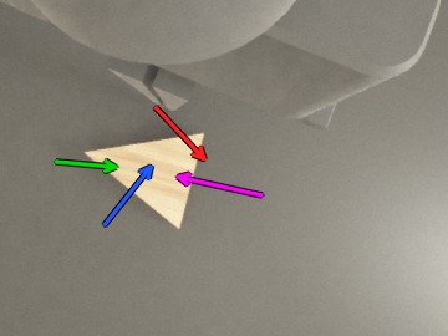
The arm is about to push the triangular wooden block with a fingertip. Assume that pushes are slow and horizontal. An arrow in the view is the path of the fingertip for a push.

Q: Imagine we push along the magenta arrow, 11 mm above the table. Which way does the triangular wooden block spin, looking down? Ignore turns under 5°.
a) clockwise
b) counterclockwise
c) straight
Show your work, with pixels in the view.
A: The push goes from (261, 195) to (178, 177).
In the view, it goes mostly left.
The center of mass is at (156, 171).
The push's line passes through the center of mass.
Pushing left, through the center of mass, slides it with almost no turn.
Answer: c
